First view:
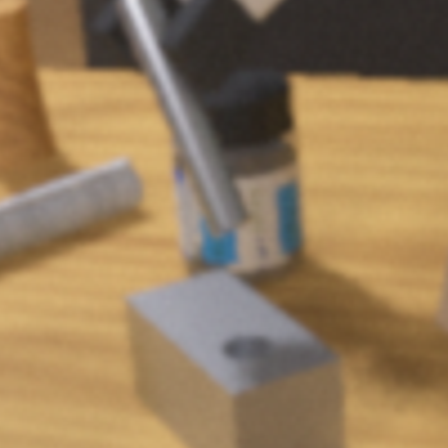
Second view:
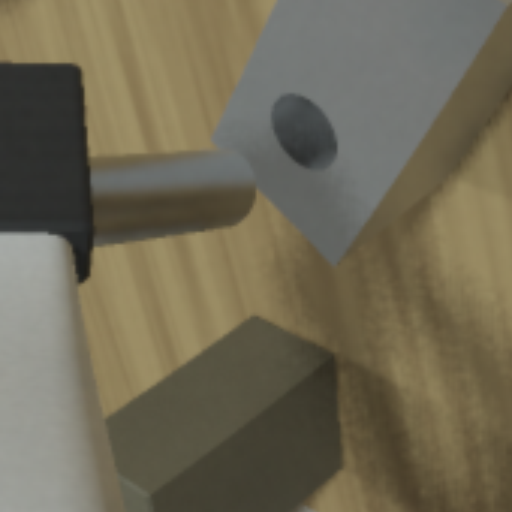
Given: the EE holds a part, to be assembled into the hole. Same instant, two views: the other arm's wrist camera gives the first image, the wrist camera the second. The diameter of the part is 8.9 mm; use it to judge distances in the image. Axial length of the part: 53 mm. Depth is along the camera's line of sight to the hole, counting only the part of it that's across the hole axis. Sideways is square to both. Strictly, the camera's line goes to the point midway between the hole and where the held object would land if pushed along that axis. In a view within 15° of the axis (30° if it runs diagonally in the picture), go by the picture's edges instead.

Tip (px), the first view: (232, 230)
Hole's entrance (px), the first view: (247, 347)
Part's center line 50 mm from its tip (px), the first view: (140, 8)
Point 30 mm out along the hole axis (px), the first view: (236, 212)
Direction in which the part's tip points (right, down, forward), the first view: [0.38, 0.93, 0.03]
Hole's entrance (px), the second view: (303, 132)
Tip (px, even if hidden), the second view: (225, 187)
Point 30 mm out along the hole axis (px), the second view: (129, 245)
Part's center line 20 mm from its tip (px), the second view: (116, 199)
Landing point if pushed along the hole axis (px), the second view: (349, 104)
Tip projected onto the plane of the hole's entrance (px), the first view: (240, 324)
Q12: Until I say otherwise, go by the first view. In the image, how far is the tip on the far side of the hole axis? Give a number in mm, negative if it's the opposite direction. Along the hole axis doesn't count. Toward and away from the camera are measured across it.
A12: 10
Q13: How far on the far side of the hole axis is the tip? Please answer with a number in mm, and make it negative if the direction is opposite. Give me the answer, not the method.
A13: 10
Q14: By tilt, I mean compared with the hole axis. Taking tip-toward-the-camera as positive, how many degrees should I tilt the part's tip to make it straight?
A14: -24 degrees
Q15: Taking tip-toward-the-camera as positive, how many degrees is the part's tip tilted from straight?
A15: 24 degrees
